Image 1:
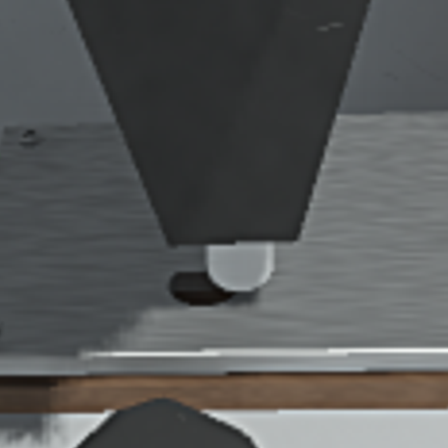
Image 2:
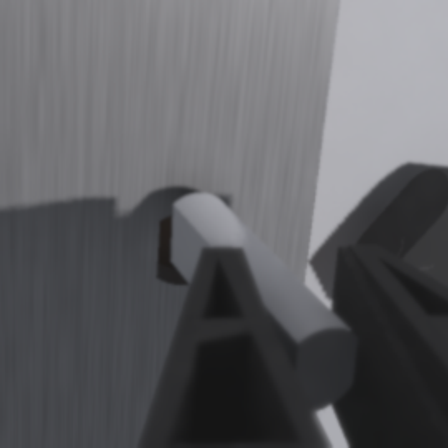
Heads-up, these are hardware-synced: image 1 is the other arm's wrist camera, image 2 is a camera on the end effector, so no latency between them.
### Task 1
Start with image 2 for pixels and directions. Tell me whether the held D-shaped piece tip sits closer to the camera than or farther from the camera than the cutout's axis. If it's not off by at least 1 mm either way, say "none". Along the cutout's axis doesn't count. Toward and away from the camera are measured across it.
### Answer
closer

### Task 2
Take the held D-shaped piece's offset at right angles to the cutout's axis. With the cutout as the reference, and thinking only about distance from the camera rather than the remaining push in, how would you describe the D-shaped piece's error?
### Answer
Closer to the camera than the target

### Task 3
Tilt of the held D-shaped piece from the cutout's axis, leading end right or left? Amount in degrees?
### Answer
18 degrees left

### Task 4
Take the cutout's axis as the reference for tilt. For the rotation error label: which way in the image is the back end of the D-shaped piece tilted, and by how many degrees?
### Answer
Right, 18°

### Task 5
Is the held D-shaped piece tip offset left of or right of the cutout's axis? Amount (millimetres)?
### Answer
2 mm right

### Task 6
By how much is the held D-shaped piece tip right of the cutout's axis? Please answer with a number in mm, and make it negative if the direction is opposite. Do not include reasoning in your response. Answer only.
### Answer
2

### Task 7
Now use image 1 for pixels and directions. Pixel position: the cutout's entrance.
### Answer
[203, 284]

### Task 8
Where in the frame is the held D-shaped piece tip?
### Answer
[240, 264]

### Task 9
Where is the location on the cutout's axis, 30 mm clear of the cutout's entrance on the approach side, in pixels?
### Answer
[193, 107]

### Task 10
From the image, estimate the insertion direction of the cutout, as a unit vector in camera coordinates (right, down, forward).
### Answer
[0.08, 0.78, 0.62]

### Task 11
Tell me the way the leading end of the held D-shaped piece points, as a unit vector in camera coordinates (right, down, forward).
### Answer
[0.08, 0.55, 0.83]

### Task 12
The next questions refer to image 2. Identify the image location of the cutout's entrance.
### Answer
[184, 249]

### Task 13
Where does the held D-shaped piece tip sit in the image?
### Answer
[192, 228]

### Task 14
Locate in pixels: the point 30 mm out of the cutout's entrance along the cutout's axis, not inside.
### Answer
[235, 445]

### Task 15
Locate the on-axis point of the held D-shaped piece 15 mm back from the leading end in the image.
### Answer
[261, 305]

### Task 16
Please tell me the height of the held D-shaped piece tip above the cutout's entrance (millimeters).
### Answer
4

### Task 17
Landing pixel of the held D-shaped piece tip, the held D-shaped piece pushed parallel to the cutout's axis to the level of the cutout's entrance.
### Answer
[187, 211]

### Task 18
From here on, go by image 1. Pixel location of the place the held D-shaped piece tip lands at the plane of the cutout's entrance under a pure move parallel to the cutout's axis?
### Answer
[240, 284]

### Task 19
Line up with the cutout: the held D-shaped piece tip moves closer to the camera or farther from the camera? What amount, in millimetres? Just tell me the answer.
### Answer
0 mm

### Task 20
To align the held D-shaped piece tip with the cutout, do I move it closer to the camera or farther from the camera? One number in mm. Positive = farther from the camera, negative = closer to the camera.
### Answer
0

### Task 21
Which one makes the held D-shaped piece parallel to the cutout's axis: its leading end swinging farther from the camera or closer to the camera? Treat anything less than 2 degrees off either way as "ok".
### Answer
closer

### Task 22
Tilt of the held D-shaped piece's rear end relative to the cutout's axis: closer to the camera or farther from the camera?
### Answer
closer
